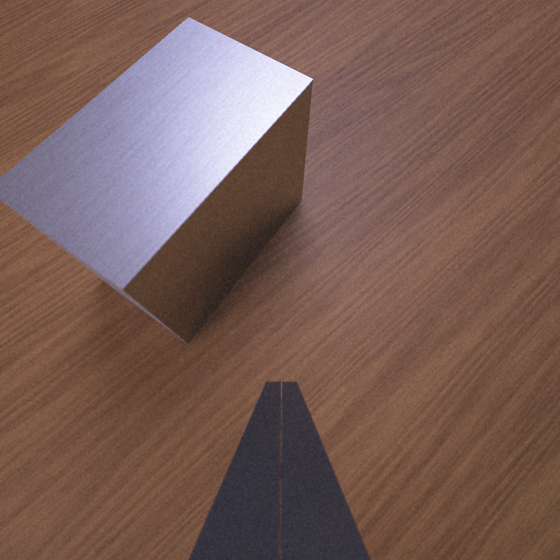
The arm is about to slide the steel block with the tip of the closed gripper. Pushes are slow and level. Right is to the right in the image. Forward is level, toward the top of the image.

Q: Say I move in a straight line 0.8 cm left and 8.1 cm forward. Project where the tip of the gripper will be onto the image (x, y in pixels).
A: [260, 160]

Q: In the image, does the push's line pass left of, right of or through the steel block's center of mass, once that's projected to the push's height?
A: Right of it

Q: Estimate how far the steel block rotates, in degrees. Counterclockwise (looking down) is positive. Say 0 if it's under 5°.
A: 23
